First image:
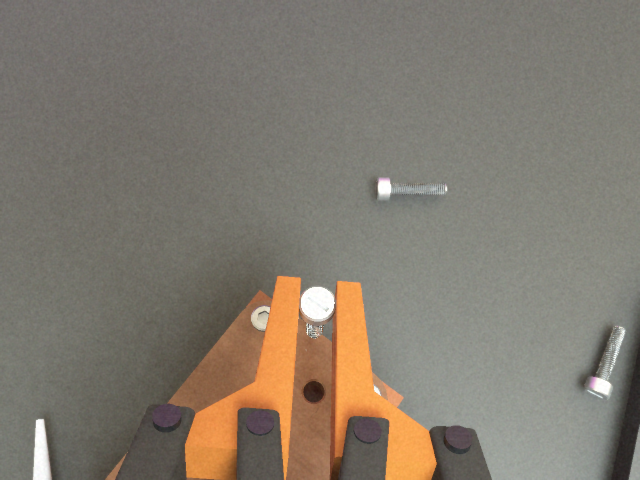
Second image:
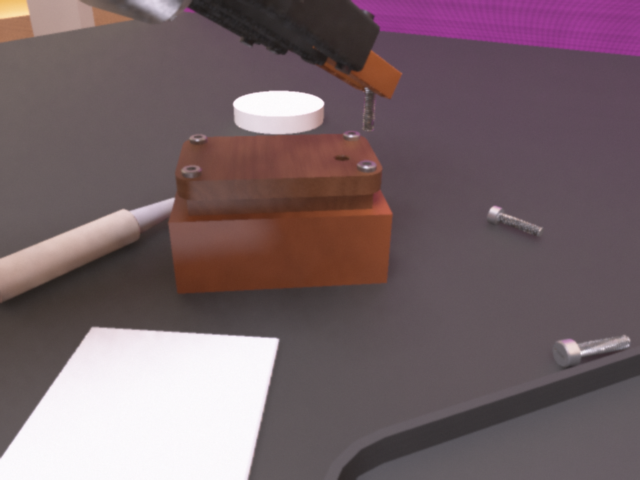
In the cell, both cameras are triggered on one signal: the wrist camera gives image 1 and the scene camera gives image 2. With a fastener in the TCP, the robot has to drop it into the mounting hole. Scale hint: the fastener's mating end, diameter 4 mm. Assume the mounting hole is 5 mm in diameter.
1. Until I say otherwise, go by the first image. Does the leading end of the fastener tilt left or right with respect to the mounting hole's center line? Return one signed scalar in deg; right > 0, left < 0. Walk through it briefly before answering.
Leading end at [314, 330]
20 mm back along its center line: [317, 306]
If it were straight, that would be at [319, 309]
The difference has a component of 2.5 px left
At about 4.86 px/mm, that's 2.5 / 4.86 = 0.5 mm
Its rear end leans asin(0.5 / 20) = 1° that way, so its leading end points right
=> 1
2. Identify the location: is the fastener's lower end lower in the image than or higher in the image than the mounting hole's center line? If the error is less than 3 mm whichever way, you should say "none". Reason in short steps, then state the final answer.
Leading end at [314, 330], mounting hole at [313, 391]
Gap along the axis ≈ 7.0 mm
Pushed straight in, it lands at [312, 336]
Its miss has a component of 54.5 px toward the top of the picture
Scale that way ≈ 4.2 px/mm
Offset = 54.5 / 4.2 = 13.0 mm
=> Higher
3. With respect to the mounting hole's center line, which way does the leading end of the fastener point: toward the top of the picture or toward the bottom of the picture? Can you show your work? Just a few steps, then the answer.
Leading end at [314, 330]
20 mm back along its center line: [317, 306]
If it were straight, that would be at [319, 309]
The difference has a component of 3.1 px toward the top of the picture
At about 4.74 px/mm, that's 3.1 / 4.74 = 0.7 mm
Its rear end leans asin(0.7 / 20) = 2° that way, so its leading end points toward the bottom of the picture
=> Down
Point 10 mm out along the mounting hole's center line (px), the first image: [316, 385]
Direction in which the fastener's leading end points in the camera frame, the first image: [-0.05, 0.37, 0.93]
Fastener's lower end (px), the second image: [368, 129]
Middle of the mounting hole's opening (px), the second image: [342, 157]
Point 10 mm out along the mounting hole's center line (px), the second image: [343, 129]
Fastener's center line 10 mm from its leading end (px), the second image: [369, 101]
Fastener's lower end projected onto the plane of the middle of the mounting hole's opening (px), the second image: [367, 148]
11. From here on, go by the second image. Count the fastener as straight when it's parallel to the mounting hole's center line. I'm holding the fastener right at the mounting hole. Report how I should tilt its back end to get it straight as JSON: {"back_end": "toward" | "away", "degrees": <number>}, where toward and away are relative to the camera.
{"back_end": "toward", "degrees": 2}
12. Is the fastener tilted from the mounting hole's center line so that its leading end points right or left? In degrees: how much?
0 deg
